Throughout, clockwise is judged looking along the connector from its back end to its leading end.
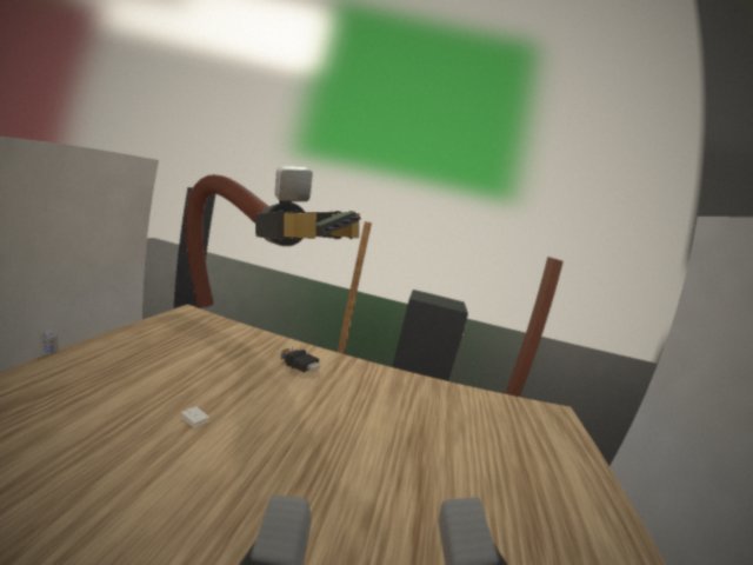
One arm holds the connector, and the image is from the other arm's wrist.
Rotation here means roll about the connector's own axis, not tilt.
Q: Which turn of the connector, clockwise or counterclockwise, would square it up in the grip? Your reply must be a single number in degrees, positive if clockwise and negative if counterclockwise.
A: -21

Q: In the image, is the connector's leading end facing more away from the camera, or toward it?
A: toward

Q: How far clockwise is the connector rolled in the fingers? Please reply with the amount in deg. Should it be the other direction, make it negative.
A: 21
